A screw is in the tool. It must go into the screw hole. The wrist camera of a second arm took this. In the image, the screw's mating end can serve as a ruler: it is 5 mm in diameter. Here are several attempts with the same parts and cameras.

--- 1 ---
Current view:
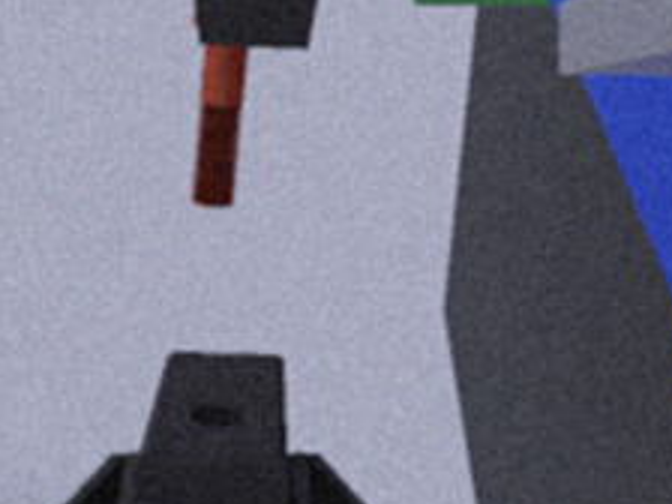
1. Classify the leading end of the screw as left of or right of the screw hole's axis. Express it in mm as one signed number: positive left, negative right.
1.1
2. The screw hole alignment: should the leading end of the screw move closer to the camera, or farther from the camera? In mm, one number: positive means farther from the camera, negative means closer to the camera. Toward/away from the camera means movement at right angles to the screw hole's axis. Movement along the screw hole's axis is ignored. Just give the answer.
0.6
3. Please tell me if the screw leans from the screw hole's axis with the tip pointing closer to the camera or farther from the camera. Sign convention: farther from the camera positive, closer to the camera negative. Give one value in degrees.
6
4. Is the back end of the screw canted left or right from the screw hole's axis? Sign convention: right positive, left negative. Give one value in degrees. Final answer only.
4
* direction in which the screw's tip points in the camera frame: [-0.09, 0.98, 0.16]

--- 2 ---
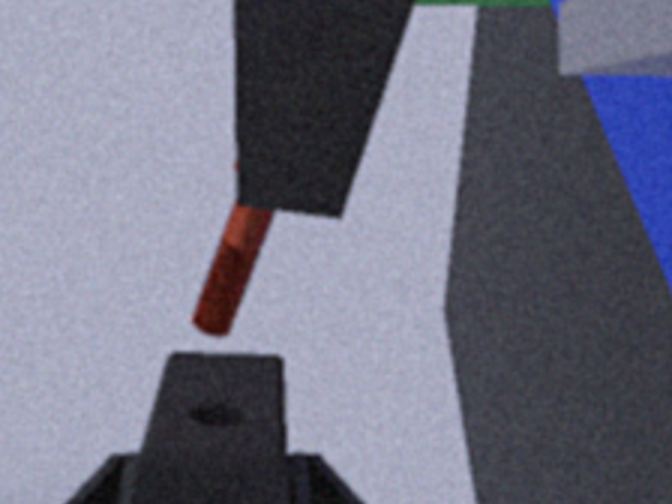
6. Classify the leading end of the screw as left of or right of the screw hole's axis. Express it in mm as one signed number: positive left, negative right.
1.2
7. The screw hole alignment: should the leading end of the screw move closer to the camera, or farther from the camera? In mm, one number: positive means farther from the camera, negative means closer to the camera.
-3.5
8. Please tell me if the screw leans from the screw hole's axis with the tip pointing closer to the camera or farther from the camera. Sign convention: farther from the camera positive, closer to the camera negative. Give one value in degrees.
13
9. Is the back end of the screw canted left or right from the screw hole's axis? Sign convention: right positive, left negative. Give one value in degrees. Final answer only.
18
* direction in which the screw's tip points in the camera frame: [-0.32, 0.91, 0.26]

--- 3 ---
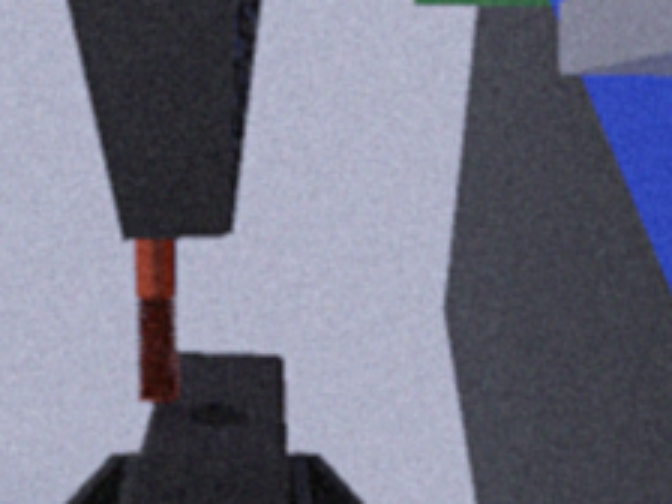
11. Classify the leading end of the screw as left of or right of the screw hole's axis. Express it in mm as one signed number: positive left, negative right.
6.8
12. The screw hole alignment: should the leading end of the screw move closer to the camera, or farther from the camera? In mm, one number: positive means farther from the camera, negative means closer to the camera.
-1.0
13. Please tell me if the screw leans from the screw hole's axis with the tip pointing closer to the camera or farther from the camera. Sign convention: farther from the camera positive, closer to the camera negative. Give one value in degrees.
-10
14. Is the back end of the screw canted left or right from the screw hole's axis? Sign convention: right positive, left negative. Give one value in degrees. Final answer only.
-2
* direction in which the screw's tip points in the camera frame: [0.03, 0.99, -0.13]

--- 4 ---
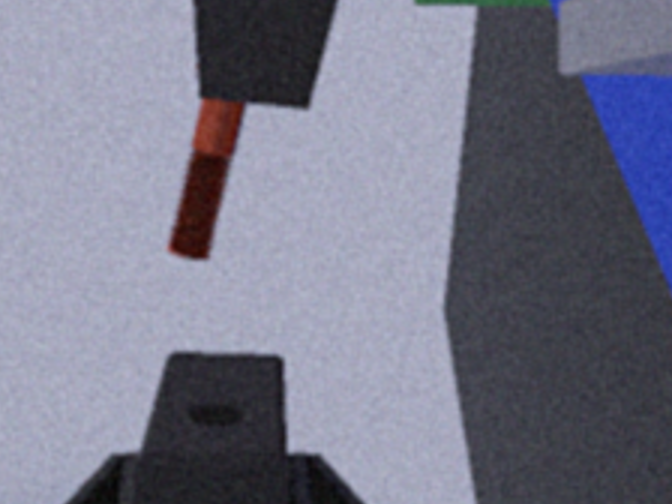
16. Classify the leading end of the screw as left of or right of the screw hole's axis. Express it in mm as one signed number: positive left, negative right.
3.7
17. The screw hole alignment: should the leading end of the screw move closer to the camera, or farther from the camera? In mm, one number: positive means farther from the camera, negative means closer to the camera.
4.9
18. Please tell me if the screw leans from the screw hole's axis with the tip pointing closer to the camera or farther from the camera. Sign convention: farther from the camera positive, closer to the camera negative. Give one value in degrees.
0
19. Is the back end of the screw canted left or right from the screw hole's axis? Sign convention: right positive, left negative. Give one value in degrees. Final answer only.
13
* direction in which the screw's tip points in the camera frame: [-0.23, 0.97, 0.04]

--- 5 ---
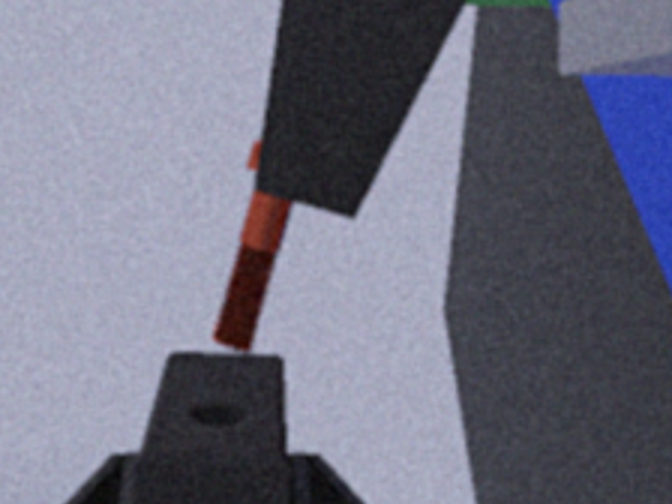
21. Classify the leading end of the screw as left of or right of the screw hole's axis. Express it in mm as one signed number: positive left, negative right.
-1.2
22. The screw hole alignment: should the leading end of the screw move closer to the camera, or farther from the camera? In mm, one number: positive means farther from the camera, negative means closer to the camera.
-0.3
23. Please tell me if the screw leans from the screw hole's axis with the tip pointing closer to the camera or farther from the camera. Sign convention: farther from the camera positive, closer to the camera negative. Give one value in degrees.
-3
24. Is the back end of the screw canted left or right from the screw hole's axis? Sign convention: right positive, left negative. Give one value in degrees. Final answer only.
15
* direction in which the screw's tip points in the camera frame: [-0.27, 0.96, 0.00]

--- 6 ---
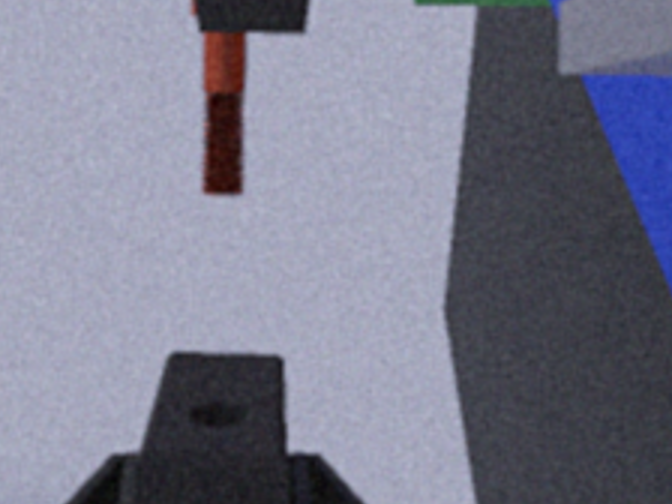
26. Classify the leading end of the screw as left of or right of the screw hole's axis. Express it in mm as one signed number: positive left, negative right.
0.0
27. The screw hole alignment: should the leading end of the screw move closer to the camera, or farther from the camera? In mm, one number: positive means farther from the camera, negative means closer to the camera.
0.0
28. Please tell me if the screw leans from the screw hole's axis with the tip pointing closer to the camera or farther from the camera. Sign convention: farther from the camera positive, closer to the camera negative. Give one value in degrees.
0
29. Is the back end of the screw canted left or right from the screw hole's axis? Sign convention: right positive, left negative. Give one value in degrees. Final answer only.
0
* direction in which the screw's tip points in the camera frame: [-0.02, 1.00, 0.06]

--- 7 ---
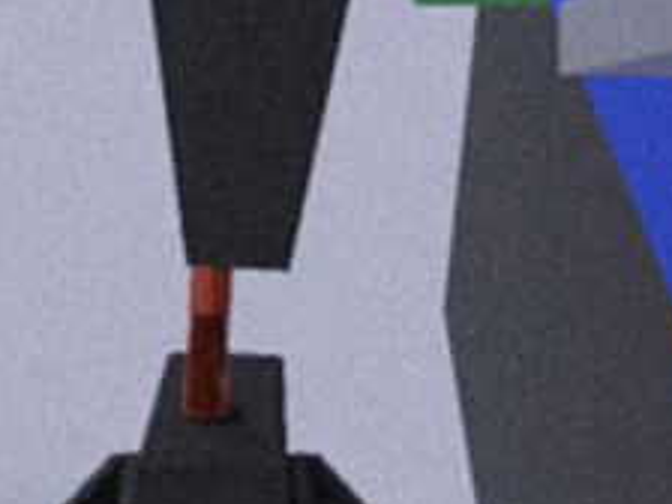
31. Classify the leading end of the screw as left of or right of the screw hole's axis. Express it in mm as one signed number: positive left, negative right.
1.7
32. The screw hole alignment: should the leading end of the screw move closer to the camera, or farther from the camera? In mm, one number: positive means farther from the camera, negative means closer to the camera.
0.2
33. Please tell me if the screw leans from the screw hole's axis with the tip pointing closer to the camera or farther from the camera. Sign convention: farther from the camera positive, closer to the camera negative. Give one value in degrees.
-4
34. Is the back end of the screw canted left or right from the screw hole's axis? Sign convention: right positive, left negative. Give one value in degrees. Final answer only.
2
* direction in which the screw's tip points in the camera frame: [-0.06, 1.00, -0.01]

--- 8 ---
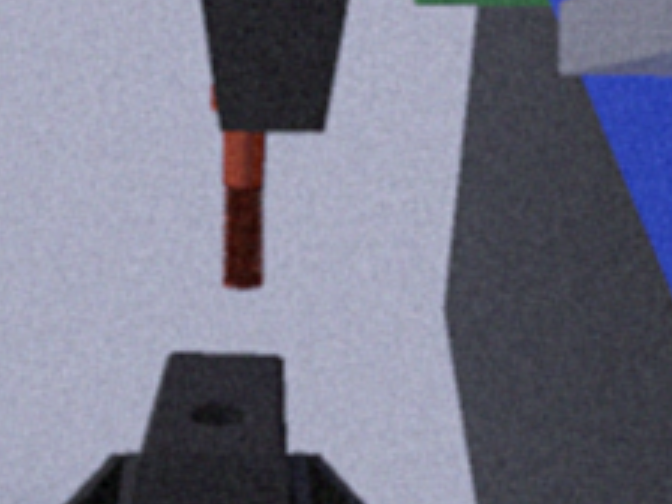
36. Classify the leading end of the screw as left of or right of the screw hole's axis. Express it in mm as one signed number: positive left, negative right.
-2.4
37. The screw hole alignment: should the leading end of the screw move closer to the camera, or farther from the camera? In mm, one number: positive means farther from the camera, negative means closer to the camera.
0.1
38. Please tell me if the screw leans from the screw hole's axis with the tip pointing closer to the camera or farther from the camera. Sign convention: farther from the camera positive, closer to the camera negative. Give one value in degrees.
-2
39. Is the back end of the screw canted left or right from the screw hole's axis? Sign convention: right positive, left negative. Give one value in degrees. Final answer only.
0
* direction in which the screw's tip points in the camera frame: [-0.01, 1.00, 0.02]
